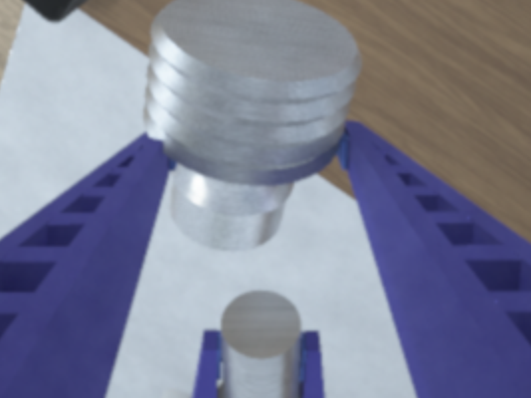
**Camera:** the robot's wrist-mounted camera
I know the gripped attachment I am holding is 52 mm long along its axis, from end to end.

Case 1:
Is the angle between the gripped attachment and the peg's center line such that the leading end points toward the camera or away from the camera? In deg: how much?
away, 1°
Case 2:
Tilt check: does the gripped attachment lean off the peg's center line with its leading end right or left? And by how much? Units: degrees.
left, 10°
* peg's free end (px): (260, 322)
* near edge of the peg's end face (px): (262, 358)
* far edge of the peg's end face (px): (259, 290)
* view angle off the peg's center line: 39°
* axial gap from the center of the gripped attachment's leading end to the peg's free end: 44.5 mm
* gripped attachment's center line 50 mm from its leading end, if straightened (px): (219, 34)
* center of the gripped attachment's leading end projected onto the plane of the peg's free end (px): (230, 325)
